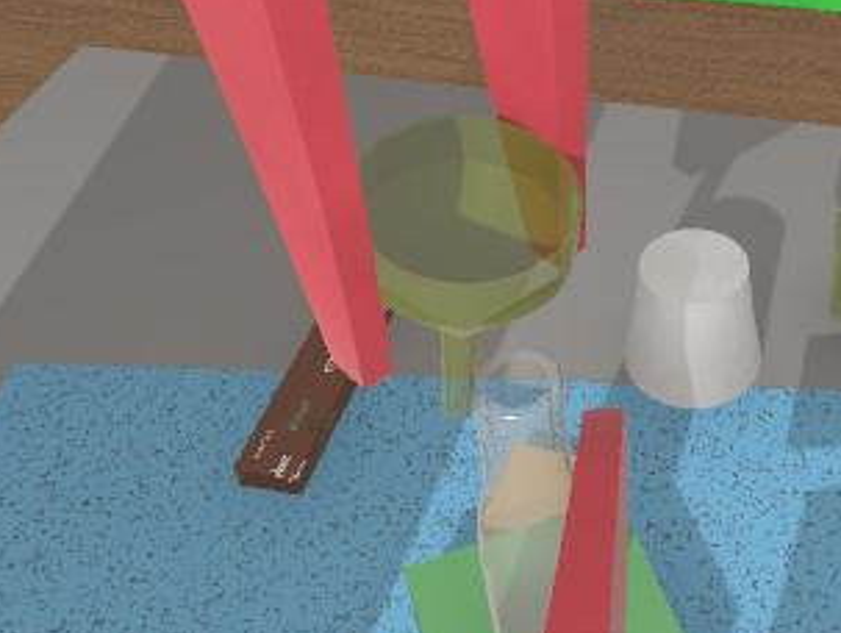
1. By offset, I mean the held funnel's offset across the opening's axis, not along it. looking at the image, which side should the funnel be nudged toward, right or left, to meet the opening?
right

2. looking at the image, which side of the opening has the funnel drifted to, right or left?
left

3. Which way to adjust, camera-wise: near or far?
Far.

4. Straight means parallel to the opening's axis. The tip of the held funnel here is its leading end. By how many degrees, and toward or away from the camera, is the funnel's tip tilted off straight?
9 degrees, away from the camera.

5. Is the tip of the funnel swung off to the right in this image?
No.

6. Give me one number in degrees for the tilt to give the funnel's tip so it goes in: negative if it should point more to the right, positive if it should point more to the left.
-7°
